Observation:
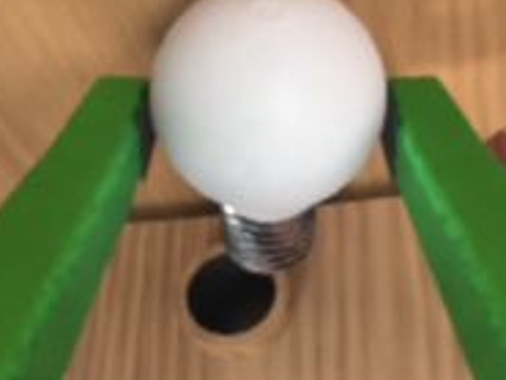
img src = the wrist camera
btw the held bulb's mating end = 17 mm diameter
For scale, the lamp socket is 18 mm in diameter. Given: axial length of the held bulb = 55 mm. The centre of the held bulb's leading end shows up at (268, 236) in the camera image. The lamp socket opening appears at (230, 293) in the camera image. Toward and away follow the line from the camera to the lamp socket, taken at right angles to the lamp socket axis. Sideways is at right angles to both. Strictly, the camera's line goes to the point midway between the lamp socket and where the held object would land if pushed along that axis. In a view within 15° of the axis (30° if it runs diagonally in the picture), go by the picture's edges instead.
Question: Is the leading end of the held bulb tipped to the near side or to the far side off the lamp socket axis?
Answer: near side
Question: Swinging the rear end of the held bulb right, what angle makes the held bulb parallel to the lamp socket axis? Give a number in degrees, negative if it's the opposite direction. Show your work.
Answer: Leading end at (268, 236)
50 mm back along its center line: (268, 38)
If it were straight, that would be at (198, 75)
The difference has a component of 79.6 px right
At about 7.14 px/mm, that's 79.6 / 7.14 = 11.1 mm
Its rear end leans asin(11.1 / 50) = 13° that way, so its leading end points left
=> -13
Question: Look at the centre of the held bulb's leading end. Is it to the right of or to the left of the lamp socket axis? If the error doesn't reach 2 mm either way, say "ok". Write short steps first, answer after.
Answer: Leading end at (268, 236), lamp socket at (230, 293)
Gap along the axis ≈ 14.8 mm
Pushed straight in, it lands at (282, 269)
Its miss has a component of 57.1 px right
Scale that way ≈ 5.22 px/mm
Offset = 57.1 / 5.22 = 10.9 mm
=> right
